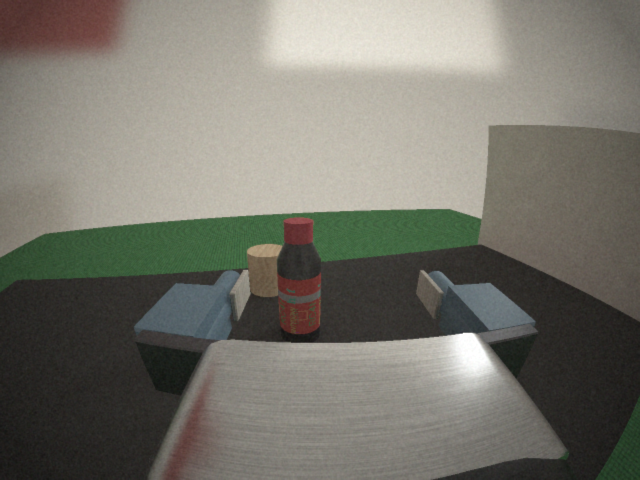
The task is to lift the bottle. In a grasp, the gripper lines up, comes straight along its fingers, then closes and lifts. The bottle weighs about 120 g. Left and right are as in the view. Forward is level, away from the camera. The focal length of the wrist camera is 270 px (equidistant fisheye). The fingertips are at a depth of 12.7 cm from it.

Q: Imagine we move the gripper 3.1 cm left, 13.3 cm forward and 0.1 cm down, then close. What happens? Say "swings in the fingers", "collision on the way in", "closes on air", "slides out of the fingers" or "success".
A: success
